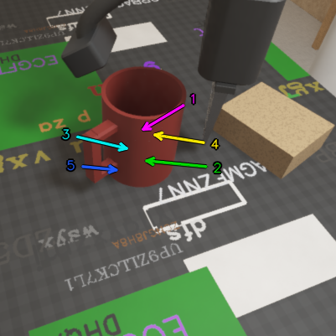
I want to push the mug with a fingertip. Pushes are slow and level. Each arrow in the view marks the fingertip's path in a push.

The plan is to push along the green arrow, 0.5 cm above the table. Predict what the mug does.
It slides along with almost no turn.
